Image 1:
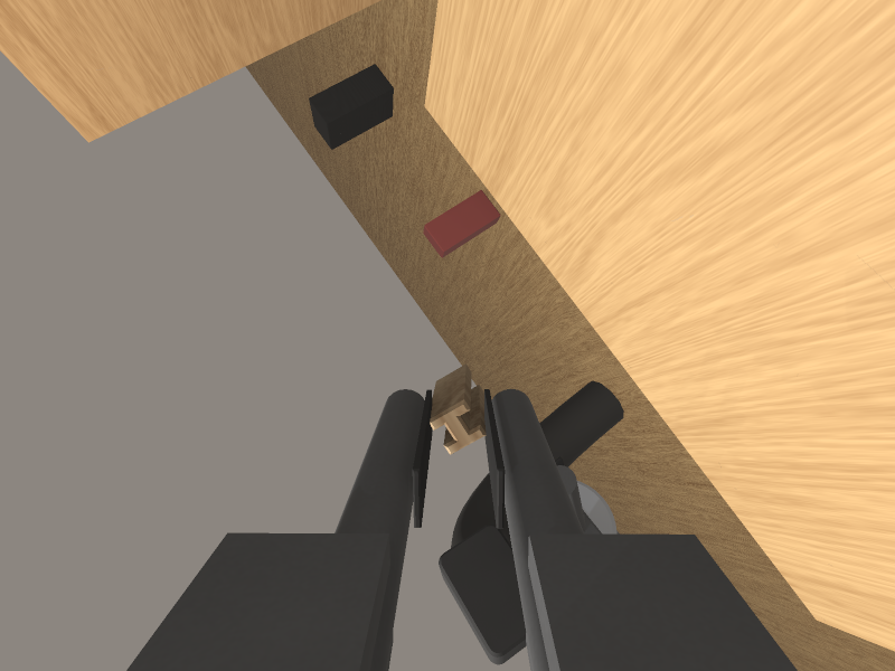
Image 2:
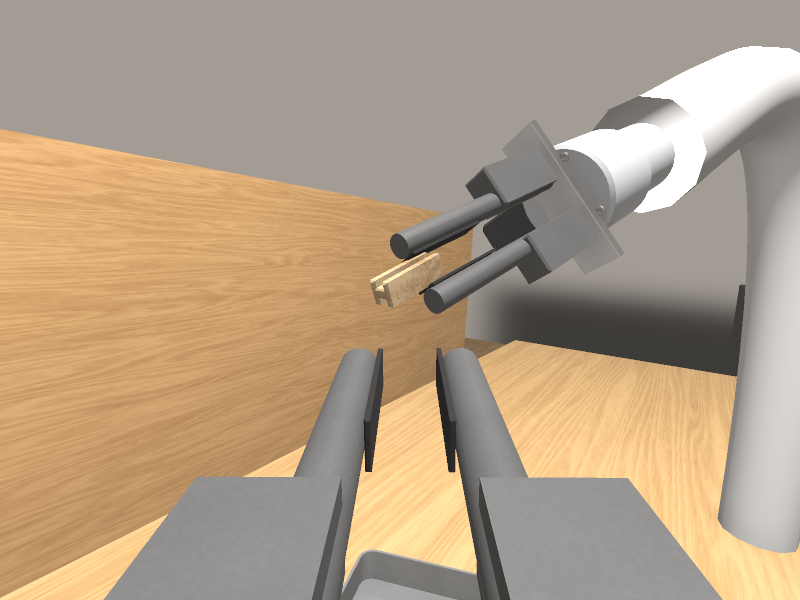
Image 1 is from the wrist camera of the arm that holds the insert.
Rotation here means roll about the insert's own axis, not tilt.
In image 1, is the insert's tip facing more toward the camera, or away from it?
Away
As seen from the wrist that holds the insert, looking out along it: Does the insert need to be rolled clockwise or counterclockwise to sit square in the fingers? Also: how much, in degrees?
31.4° clockwise
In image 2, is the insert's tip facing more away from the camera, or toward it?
Toward
